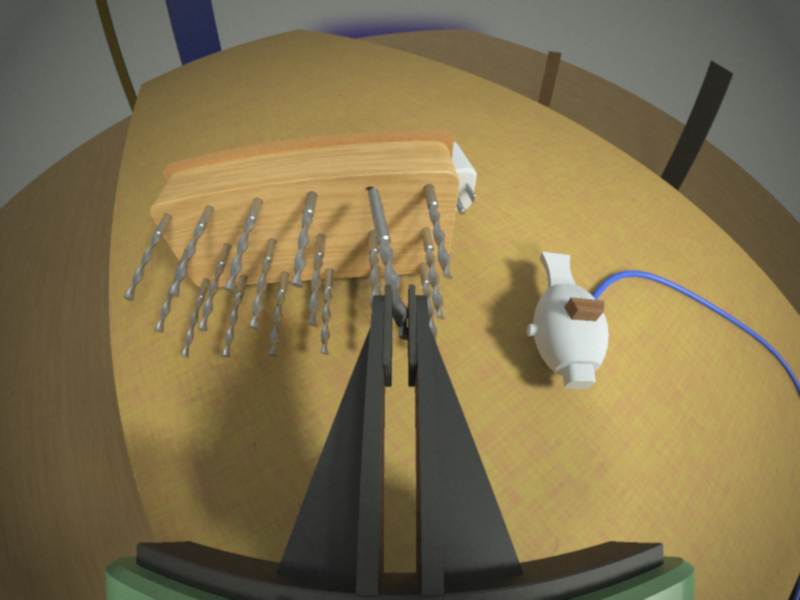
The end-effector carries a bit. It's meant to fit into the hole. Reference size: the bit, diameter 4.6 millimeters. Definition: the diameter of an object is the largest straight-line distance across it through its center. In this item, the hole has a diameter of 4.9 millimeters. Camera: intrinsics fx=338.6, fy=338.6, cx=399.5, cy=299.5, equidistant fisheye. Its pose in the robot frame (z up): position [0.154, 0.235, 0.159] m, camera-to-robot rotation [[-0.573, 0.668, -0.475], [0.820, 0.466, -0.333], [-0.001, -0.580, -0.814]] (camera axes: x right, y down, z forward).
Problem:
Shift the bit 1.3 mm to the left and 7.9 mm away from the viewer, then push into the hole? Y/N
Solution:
No. Tilt the bit's rear end 6° to the left and 3° away from the viewer, pivoting on its leading end. Then make that move, and guide it straight in.
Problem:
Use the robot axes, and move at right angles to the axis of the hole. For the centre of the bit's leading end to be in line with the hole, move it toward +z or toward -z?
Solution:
-z
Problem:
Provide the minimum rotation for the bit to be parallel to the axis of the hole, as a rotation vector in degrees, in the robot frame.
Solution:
[-2, 2, -6]
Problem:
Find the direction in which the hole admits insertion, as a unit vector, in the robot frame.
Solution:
[-0.78, -0.63, 0.00]
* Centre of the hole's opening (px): (370, 190)
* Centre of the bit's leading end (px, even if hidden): (373, 192)
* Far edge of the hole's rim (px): (370, 195)
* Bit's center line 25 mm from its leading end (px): (382, 232)
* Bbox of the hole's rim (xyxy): [364, 186, 375, 195]
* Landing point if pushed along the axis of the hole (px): (372, 175)
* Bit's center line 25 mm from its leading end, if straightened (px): (374, 235)
